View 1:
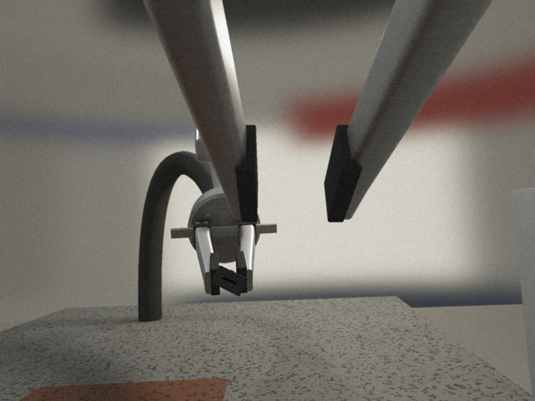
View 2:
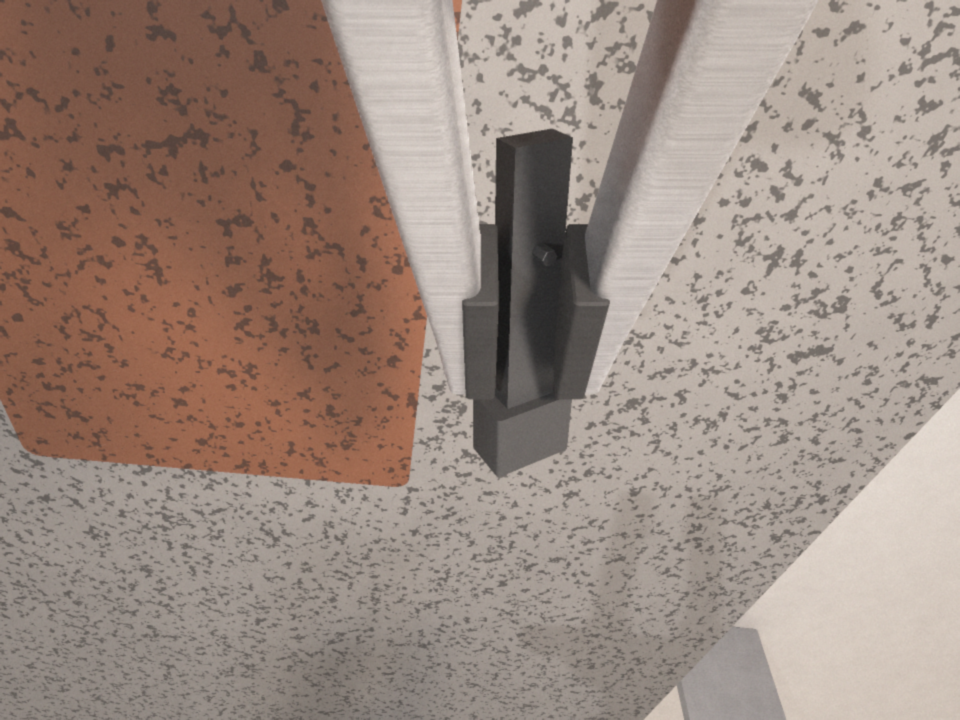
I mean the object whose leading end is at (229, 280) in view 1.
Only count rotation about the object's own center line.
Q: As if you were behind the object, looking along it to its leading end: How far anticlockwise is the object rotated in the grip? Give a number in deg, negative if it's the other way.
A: 30
